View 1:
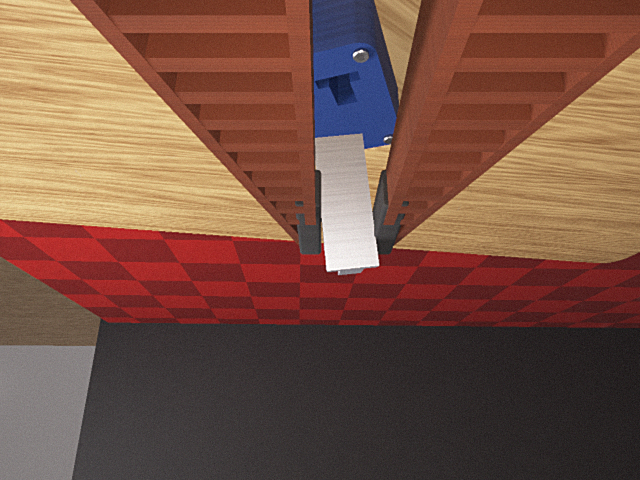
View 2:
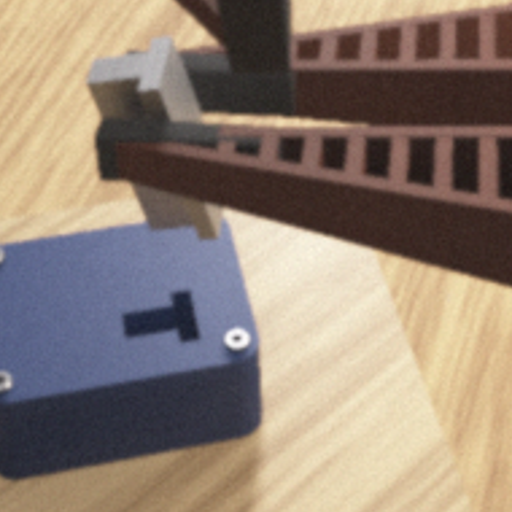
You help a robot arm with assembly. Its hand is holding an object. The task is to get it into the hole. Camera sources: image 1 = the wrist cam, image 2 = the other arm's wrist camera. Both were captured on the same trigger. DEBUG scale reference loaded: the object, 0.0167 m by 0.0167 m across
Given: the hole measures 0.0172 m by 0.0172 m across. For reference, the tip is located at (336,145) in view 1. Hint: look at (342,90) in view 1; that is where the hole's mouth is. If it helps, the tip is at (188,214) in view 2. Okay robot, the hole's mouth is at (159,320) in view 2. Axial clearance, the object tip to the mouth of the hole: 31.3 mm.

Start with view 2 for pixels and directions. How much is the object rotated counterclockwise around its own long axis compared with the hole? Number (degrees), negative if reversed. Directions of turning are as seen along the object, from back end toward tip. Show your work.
Across its tip, its midline runs from (153,218) to (223,211)
Matched to the hole, that would run from (153,226) to (223,203)
So it's rolled about 18° clockwise
Answer: -18

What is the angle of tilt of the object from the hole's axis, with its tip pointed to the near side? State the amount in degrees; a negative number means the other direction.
-3

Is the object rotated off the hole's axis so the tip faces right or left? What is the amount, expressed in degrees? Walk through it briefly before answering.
Tip at (188,214)
30 mm back along its center line: (149,119)
If it were straight, that would be at (180,108)
The difference has a component of 31.8 px left
At about 4.7 px/mm, that's 31.8 / 4.7 = 6.8 mm
Its back end leans asin(6.8 / 30) = 13° that way, so its tip points right
Answer: 13° right

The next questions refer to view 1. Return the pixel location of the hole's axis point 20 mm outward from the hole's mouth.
(342,132)

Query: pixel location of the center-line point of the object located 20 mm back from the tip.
(343,199)

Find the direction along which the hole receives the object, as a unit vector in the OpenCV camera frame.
[0.00, -0.92, 0.38]

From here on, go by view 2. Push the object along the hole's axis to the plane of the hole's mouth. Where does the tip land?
(196,314)

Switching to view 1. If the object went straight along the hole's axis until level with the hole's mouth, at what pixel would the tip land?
(335,75)
